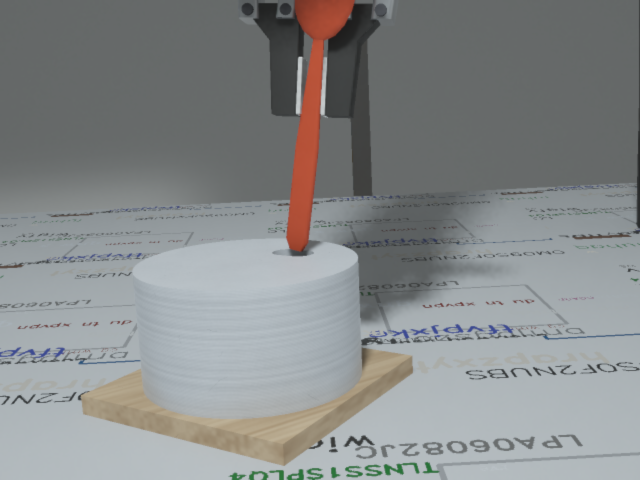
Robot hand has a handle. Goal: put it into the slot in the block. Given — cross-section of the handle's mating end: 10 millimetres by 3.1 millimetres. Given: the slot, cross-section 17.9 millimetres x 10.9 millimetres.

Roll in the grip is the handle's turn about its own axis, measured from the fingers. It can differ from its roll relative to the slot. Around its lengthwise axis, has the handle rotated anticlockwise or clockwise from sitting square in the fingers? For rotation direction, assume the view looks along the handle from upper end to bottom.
Clockwise

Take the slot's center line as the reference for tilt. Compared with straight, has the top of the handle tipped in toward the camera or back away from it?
It has tipped 3 degrees in toward the camera.

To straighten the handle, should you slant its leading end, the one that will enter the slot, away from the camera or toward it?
toward

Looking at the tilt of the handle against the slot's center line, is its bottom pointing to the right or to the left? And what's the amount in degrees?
9 deg left

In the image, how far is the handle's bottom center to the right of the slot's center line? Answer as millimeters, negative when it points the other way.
1
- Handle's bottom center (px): (296, 249)
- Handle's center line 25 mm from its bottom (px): (302, 188)
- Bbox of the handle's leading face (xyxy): [289, 247, 302, 251]
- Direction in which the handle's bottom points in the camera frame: [-0.11, 0.96, 0.25]

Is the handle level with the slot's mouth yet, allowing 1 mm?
Yes
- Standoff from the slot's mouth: 1 mm
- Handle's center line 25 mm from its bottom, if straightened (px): (292, 188)
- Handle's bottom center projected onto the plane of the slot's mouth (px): (296, 251)
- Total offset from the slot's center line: 3 mm
